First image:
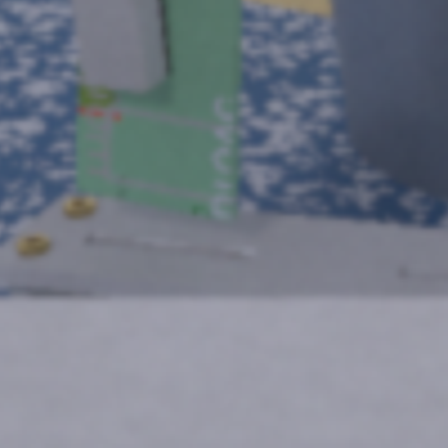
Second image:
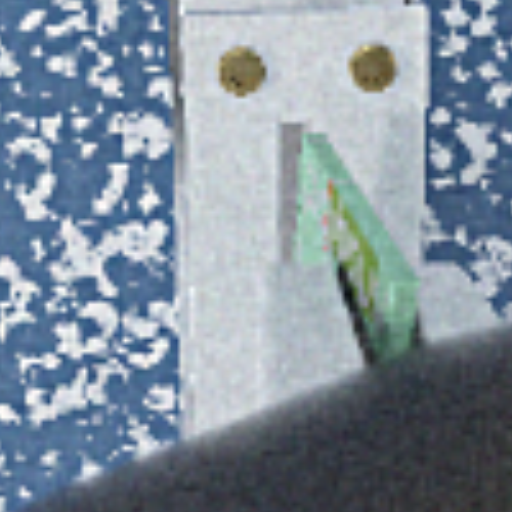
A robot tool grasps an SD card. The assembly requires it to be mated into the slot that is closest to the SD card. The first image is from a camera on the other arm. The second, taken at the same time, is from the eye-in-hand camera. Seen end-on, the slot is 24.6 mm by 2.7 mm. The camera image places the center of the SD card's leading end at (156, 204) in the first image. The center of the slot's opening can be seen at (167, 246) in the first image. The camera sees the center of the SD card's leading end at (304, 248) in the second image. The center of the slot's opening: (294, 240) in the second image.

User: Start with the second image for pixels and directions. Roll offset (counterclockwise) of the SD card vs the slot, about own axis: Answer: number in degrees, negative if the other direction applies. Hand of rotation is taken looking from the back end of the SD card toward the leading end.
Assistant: -3
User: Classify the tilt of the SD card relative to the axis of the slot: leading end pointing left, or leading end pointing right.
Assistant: Left
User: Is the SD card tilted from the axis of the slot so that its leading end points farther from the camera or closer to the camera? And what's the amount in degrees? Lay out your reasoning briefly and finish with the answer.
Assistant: If it were straight, the SD card would be seen about 21° from end-on
It's seen about 28° from end-on
Its back end leans 28 - 21 = 7° farther from the camera, so its leading end points closer to the camera
Final answer: Closer, 7°
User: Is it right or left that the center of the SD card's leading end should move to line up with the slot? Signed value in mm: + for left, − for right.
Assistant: 0.8
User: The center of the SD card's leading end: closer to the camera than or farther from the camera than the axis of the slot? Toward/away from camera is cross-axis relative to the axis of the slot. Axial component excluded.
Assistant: Closer
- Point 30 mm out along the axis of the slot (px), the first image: (144, 38)
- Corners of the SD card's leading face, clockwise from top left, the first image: (76, 191), (84, 187), (237, 218), (230, 222)
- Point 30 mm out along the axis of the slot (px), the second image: (328, 368)
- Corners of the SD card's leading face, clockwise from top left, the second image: (301, 132), (323, 132), (306, 356), (286, 356)
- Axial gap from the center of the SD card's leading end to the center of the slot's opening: 5.8 mm
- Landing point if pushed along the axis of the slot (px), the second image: (298, 228)
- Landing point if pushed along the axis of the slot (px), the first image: (160, 244)
